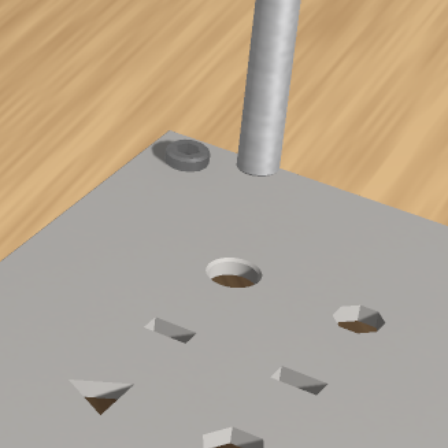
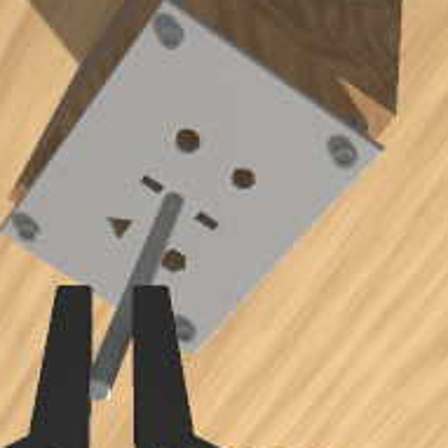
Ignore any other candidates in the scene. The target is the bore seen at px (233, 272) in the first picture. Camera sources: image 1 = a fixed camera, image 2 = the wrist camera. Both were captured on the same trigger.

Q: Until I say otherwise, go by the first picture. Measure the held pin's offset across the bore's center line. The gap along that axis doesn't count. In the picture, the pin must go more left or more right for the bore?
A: More left
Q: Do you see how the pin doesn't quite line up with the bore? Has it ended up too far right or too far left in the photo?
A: It's ended up too far right.
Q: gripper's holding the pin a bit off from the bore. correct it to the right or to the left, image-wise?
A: to the left
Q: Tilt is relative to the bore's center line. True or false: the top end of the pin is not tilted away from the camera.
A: False
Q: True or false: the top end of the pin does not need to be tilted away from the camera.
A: True
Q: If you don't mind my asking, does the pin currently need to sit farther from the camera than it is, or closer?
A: farther
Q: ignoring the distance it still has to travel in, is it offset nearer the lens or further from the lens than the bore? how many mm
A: nearer the lens, 5.4 mm
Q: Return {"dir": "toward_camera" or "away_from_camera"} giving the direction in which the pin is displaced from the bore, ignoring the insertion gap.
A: {"dir": "toward_camera"}
